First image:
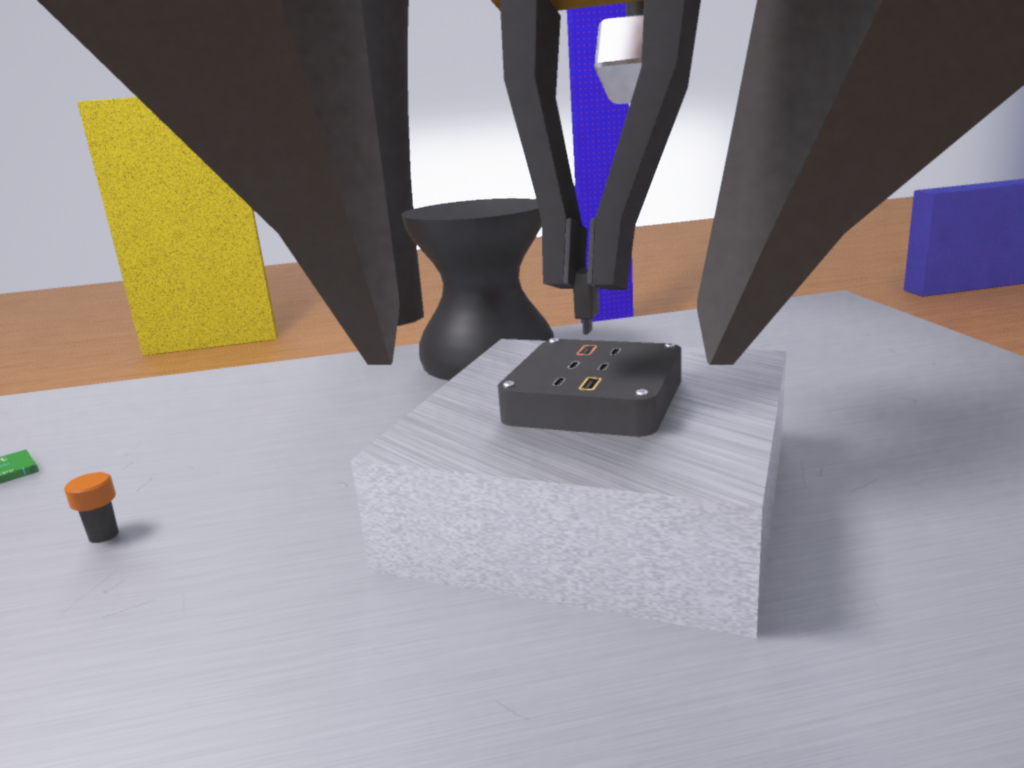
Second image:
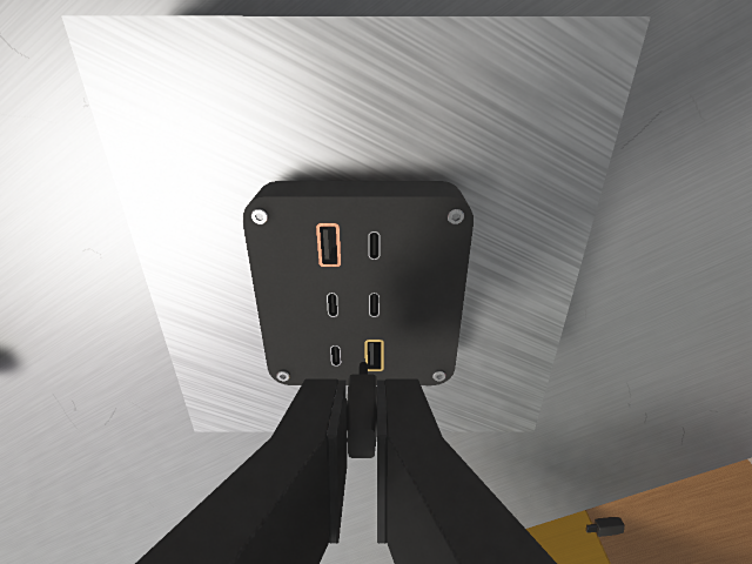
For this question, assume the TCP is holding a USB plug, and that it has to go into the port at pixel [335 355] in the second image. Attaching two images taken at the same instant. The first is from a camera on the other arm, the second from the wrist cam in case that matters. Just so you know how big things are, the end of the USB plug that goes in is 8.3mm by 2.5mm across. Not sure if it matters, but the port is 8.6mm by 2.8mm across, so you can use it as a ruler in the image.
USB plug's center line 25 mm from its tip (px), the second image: [361, 443]
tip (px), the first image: [587, 331]
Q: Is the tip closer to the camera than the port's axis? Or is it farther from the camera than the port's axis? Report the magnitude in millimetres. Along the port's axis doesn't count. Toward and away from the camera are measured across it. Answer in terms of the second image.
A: closer, 11 mm
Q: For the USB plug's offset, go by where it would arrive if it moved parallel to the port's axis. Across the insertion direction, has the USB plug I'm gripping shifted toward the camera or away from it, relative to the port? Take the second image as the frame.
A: It has shifted toward the camera.
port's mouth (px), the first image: [559, 381]
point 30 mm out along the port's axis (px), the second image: [326, 425]
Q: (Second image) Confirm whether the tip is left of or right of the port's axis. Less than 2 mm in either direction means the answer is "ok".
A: right
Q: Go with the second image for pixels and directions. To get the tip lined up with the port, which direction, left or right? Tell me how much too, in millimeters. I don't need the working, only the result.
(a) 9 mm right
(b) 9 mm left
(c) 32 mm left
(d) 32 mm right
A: b
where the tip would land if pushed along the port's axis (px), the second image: [365, 333]
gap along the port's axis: 19 mm
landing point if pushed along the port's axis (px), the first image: [589, 375]
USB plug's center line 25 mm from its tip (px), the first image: [585, 271]
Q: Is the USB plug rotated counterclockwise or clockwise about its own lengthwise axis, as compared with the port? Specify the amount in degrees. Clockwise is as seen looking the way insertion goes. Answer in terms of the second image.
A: 0°
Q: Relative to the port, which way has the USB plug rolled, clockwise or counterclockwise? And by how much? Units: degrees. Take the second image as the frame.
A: 0°
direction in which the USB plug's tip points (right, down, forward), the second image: [0.00, -0.50, 0.87]
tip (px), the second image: [363, 372]
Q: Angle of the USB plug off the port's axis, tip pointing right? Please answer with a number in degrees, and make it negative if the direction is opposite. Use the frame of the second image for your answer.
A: 0
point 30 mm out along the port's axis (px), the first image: [554, 311]
